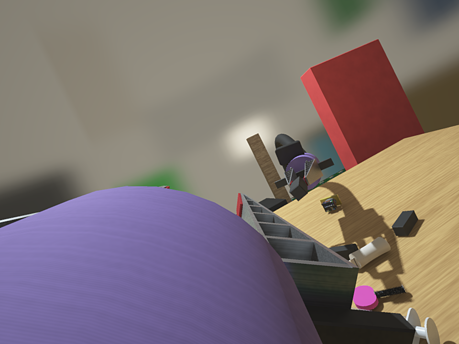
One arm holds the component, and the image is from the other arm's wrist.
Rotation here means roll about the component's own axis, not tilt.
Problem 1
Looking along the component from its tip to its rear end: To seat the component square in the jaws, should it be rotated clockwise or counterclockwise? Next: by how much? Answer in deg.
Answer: 18° clockwise
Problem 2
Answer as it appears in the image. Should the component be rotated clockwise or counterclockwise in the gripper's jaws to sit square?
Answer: Clockwise
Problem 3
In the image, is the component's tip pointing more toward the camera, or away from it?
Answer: Toward
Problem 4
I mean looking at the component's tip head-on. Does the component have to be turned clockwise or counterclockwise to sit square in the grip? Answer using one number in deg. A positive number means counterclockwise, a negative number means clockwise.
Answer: -18
